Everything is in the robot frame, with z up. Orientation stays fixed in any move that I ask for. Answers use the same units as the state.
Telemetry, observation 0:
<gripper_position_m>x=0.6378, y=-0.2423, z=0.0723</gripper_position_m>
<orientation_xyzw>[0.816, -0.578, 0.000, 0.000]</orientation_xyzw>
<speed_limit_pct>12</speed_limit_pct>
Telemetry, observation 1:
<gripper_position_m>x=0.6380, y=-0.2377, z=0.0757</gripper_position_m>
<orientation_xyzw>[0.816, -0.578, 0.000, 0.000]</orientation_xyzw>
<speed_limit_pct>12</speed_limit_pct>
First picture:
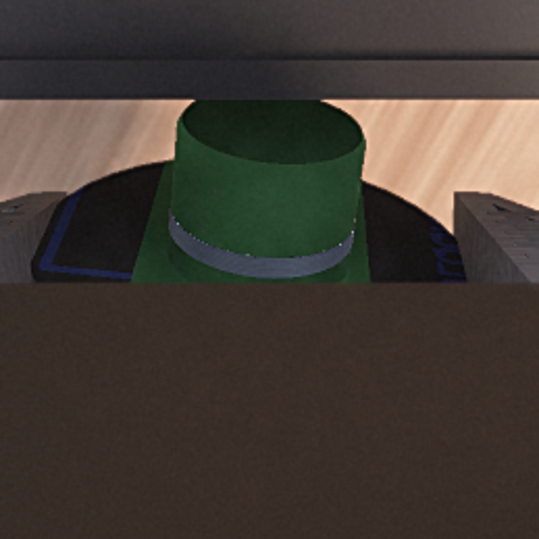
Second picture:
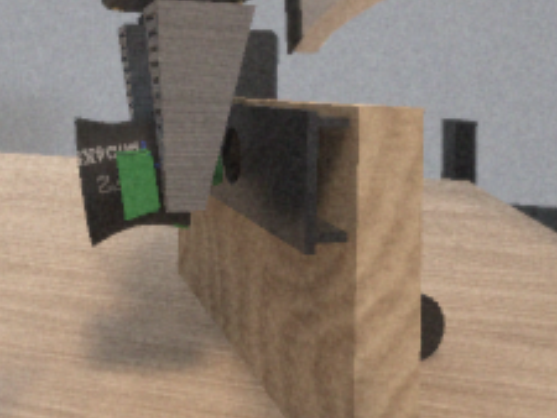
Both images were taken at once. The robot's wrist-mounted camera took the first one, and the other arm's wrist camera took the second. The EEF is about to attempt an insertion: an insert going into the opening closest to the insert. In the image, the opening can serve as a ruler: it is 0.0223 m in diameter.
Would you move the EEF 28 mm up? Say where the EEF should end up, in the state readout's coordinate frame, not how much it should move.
x=0.6380, y=-0.2377, z=0.1037
